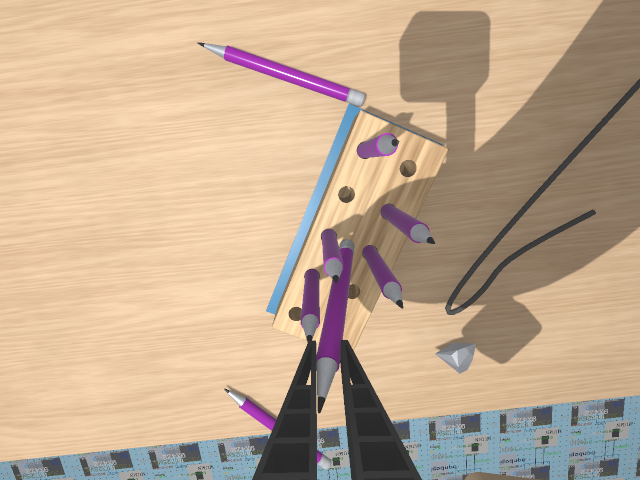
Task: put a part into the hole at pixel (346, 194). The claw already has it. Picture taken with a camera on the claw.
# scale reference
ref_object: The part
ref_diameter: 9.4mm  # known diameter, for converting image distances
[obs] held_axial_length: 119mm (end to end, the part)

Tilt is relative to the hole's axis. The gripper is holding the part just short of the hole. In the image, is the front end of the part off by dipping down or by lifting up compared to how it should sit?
up
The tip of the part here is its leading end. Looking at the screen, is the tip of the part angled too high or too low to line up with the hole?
Too high
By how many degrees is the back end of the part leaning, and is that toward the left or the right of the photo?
9°, toward the left.
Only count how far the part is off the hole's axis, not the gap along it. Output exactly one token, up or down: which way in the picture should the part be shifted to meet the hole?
up
